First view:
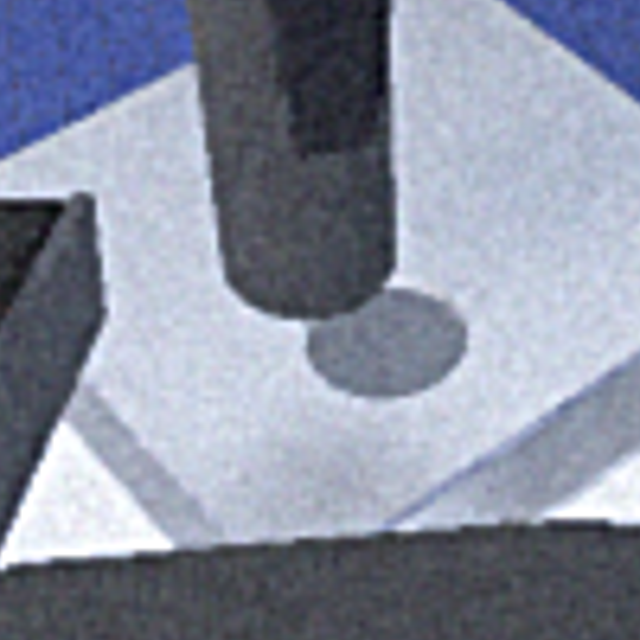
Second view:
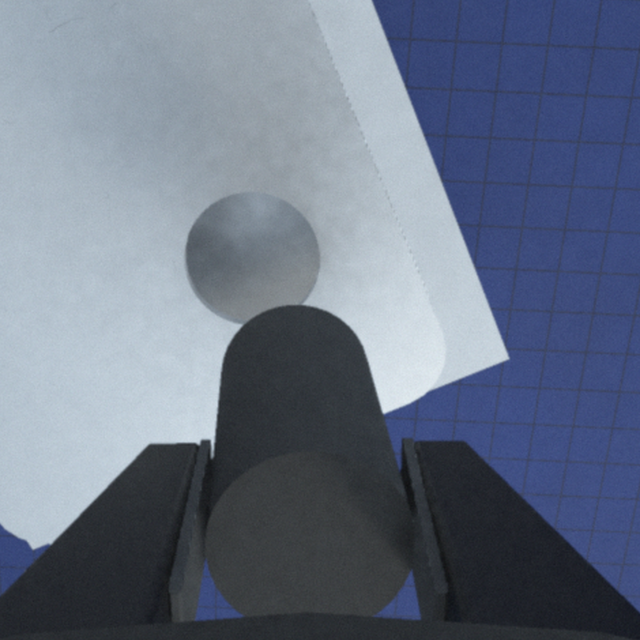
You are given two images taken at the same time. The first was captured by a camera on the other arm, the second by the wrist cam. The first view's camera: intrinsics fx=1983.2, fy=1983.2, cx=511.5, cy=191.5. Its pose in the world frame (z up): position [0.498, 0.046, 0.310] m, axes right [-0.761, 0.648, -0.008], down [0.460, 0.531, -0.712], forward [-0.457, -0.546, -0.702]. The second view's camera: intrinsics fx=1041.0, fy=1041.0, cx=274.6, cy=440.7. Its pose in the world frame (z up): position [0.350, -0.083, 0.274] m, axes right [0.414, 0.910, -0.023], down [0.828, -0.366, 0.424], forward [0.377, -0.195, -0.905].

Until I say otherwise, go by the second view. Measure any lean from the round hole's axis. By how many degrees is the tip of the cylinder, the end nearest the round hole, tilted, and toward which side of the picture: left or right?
2° to the left
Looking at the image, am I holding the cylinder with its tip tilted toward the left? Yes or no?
Yes
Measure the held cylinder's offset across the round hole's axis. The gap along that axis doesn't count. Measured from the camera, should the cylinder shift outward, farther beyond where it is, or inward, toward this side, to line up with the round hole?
Inward
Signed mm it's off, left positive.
-8.6 mm
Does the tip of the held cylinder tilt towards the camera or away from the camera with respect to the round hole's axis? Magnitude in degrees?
Away, 1°
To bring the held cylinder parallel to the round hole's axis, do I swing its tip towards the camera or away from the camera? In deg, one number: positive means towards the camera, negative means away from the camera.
1
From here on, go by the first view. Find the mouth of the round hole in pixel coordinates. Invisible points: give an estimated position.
[386, 335]
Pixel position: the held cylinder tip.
[309, 254]
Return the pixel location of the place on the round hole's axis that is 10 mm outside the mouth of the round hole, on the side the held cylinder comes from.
[382, 288]
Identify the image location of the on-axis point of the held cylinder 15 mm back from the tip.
[302, 174]
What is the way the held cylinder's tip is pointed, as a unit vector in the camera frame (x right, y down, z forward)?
[-0.02, 0.69, 0.72]
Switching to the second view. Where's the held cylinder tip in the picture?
[295, 376]
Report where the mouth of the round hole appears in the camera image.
[252, 260]
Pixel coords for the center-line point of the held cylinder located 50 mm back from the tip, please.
[309, 533]
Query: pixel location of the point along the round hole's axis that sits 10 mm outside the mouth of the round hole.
[249, 276]
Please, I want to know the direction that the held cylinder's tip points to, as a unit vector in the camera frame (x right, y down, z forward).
[-0.01, -0.41, 0.91]
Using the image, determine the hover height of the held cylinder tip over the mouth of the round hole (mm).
28.1 mm
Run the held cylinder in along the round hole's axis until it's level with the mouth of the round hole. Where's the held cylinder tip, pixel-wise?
[295, 318]
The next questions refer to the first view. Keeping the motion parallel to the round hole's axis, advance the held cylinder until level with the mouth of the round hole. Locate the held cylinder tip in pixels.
[325, 391]
